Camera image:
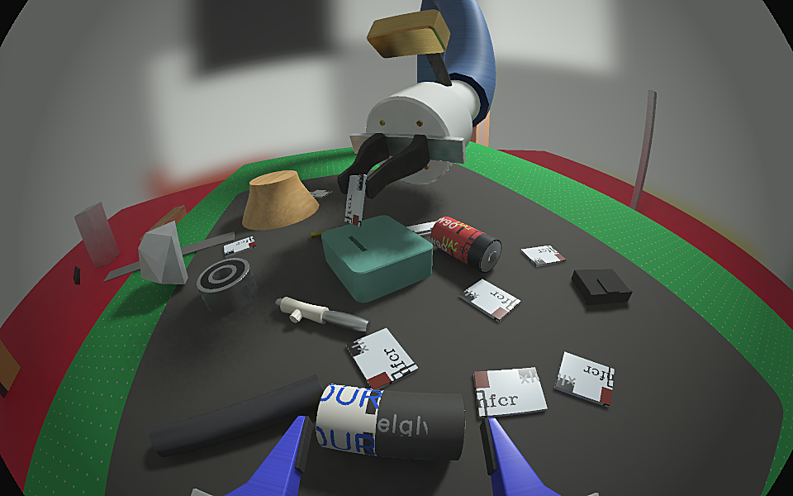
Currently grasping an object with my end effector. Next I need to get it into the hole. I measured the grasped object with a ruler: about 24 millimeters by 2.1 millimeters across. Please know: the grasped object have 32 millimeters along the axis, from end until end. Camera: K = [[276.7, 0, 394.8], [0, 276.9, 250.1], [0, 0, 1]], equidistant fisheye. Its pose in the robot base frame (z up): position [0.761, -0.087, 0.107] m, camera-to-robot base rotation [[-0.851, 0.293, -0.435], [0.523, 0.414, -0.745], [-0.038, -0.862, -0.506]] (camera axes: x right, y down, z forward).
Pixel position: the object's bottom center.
(352, 223)
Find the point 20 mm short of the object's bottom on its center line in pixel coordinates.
(355, 193)
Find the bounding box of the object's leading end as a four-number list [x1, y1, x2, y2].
[344, 221, 361, 226]
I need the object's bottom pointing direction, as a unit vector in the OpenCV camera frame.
[-0.12, 0.97, 0.19]
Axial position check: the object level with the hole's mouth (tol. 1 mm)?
No
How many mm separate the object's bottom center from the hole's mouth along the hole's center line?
15.2 mm
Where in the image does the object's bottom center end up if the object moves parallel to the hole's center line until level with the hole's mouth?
(354, 244)
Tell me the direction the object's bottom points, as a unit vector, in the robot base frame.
[0.31, 0.20, -0.93]
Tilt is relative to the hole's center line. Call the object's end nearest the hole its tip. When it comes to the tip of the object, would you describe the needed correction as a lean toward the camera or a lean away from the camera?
Away
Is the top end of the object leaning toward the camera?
No
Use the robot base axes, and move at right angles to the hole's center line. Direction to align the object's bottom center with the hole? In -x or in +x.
-x
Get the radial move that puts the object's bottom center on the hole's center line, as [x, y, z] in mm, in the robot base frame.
[-2.1, -0.6, 0.0]
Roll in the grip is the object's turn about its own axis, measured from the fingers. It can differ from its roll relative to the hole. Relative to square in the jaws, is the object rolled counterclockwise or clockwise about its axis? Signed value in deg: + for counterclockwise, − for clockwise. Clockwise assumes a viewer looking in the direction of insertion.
-28
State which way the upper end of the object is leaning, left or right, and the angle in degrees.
Right, 13 degrees
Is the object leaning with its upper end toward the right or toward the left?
Its upper end is leaning toward the right.
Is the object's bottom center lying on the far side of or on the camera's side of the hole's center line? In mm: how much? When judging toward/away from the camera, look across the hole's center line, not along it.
1.3 mm to the camera's side
